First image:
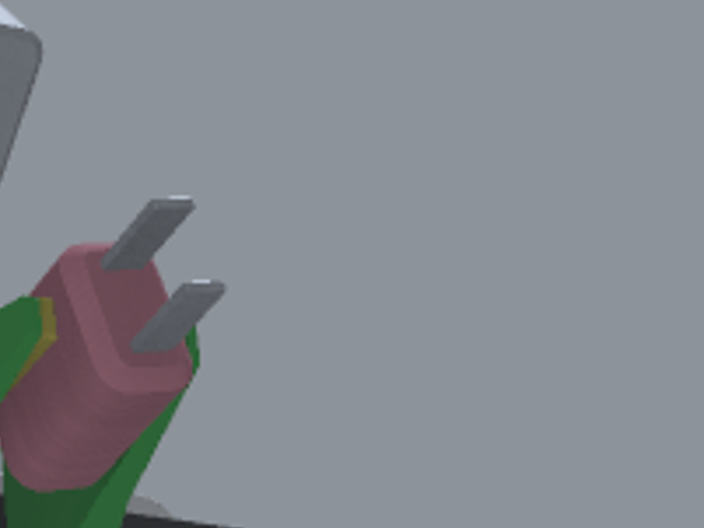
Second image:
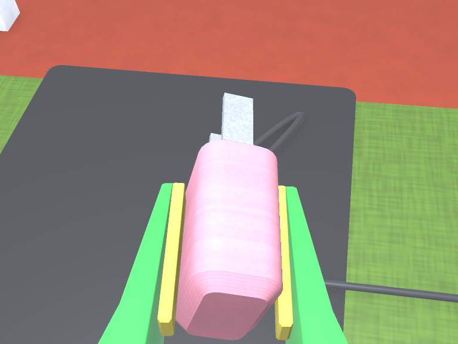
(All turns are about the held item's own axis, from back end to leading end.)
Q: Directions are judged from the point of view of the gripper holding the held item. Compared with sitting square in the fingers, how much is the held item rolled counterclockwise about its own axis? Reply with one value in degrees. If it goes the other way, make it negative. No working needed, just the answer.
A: -14

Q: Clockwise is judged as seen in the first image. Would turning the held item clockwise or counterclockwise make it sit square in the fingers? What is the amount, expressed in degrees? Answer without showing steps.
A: 14 degrees clockwise

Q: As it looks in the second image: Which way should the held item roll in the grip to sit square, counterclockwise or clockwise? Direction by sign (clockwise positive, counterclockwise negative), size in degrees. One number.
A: -14
